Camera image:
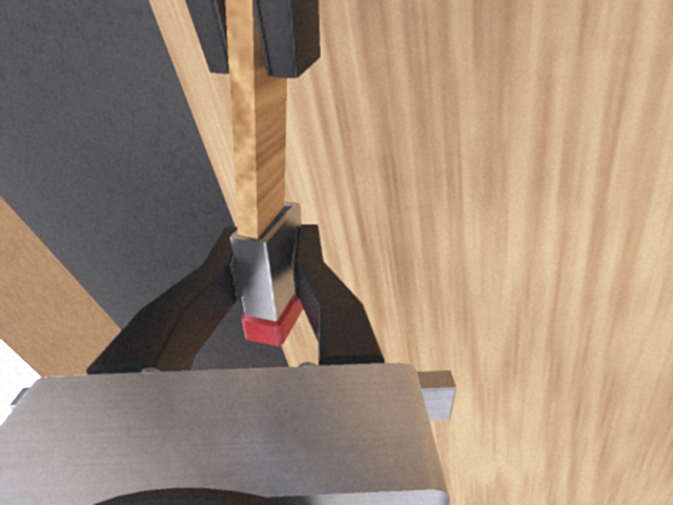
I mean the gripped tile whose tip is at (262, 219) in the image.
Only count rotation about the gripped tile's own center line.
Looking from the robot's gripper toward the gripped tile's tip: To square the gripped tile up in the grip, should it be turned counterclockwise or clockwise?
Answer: clockwise
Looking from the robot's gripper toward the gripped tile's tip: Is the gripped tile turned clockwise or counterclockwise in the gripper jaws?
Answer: counterclockwise
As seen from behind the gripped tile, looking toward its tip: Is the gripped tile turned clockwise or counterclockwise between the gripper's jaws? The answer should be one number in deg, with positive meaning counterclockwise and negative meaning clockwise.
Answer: 7
